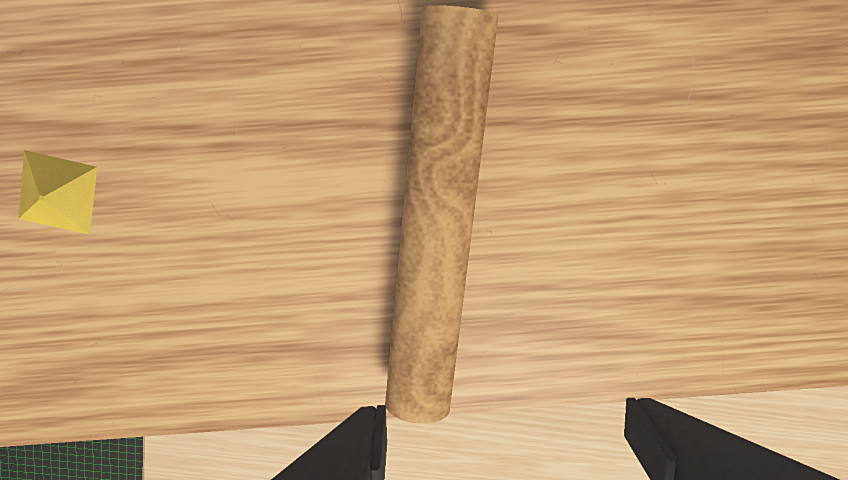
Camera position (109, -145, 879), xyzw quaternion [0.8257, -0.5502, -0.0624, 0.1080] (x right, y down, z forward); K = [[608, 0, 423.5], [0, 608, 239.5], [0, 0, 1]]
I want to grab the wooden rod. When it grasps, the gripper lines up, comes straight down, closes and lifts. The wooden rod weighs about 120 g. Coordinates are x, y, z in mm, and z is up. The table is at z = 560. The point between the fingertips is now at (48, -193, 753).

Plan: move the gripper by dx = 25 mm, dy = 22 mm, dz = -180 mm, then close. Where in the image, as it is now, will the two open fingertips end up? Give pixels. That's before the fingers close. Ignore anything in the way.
(379, 174) and (488, 171)

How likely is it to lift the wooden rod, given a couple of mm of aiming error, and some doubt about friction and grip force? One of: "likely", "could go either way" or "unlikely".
likely

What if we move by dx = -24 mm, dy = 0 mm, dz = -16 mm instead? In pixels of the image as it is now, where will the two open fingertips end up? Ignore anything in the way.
(355, 466) and (562, 459)

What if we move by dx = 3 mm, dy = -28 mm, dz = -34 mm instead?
(485, 384) and (674, 379)
